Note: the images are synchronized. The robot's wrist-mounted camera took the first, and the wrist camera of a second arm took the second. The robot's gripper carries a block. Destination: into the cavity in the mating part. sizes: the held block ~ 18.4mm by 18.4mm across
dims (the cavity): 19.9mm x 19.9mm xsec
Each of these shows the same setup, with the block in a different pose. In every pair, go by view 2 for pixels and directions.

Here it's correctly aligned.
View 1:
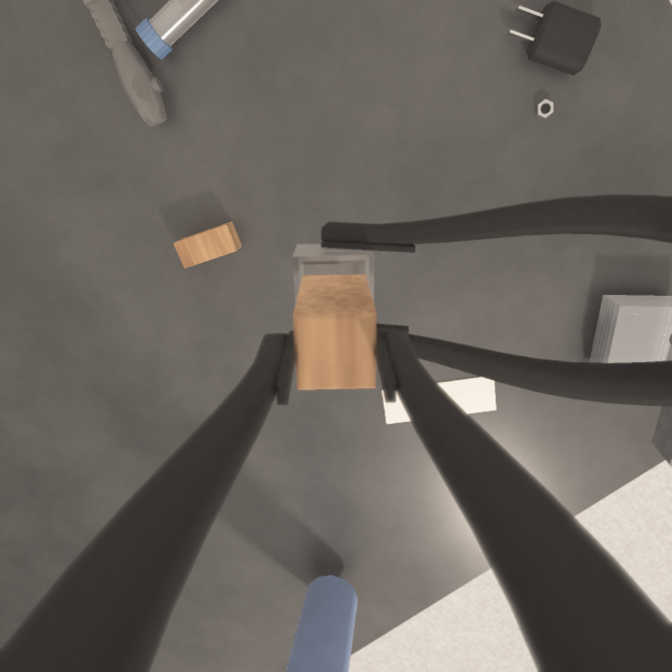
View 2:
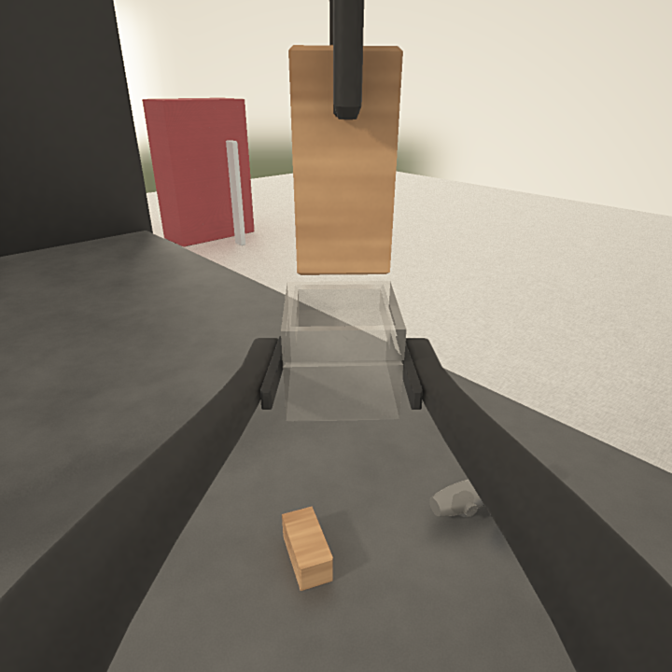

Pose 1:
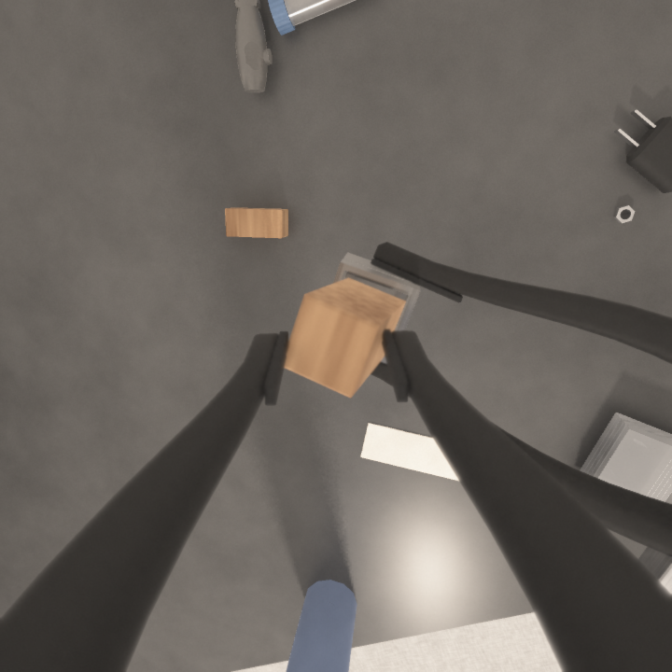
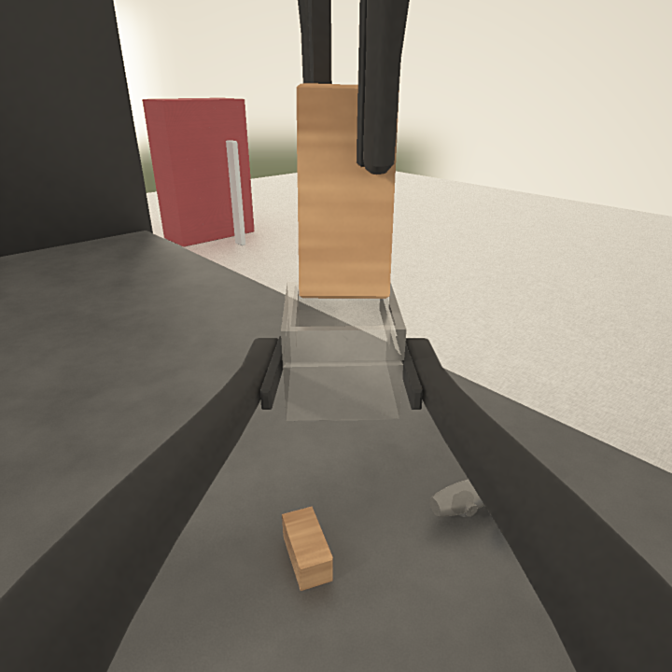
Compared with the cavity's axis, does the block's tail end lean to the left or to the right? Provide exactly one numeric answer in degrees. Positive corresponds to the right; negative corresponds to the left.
0
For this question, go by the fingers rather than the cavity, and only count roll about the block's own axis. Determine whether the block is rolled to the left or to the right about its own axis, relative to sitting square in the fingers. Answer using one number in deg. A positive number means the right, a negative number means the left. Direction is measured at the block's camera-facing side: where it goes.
-21
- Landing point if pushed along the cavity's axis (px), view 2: [342, 304]
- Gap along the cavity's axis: 3.6 mm

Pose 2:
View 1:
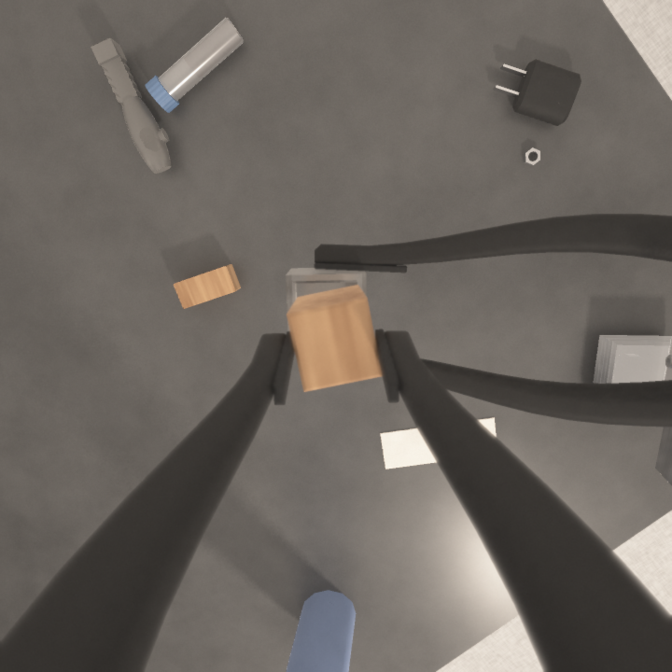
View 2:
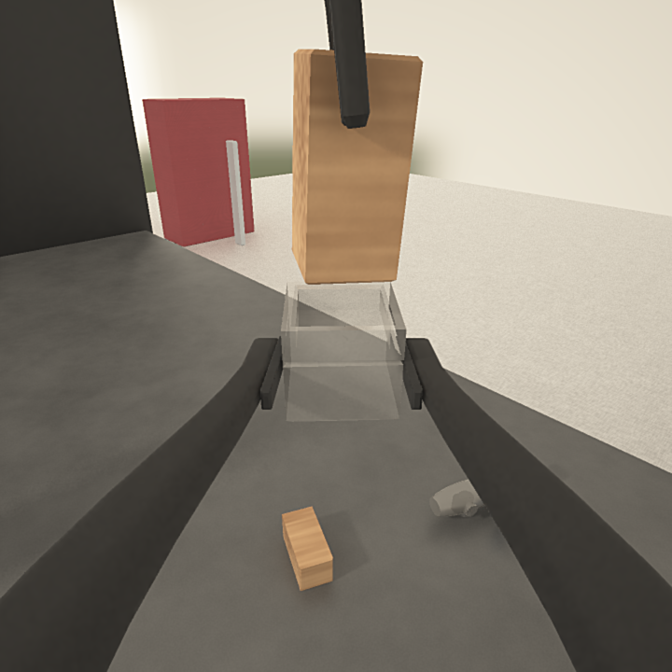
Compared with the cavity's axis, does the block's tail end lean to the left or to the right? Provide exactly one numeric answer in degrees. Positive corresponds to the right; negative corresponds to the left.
3
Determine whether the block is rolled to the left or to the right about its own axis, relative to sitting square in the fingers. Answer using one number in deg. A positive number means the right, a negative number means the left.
10
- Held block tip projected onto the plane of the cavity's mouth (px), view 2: [340, 307]
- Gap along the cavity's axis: 9.4 mm

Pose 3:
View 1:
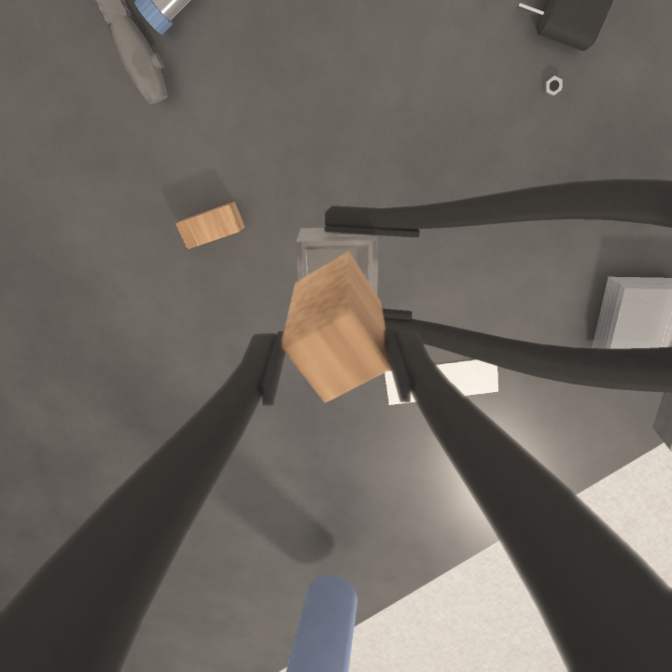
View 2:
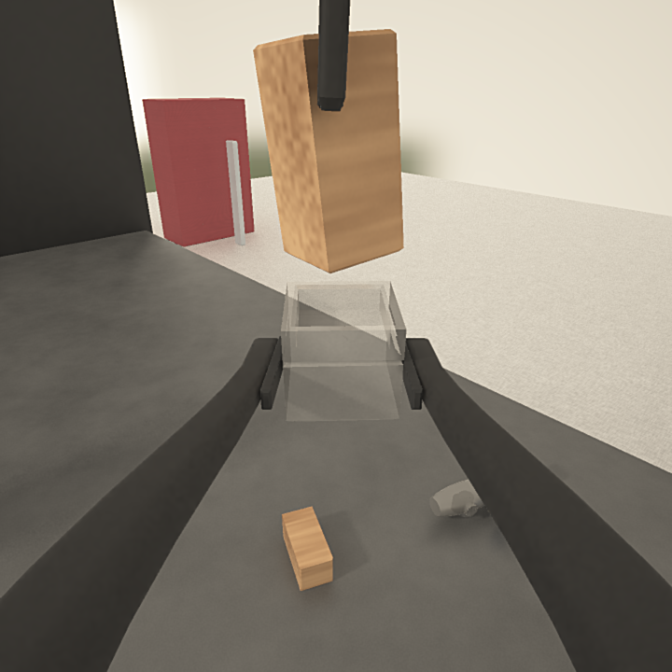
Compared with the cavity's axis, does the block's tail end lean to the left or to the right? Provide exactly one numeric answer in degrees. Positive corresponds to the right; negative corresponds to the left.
-6
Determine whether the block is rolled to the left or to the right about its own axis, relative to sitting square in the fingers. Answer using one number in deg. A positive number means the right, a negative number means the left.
31
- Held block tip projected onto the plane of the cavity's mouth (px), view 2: [342, 303]
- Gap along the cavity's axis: 11.9 mm
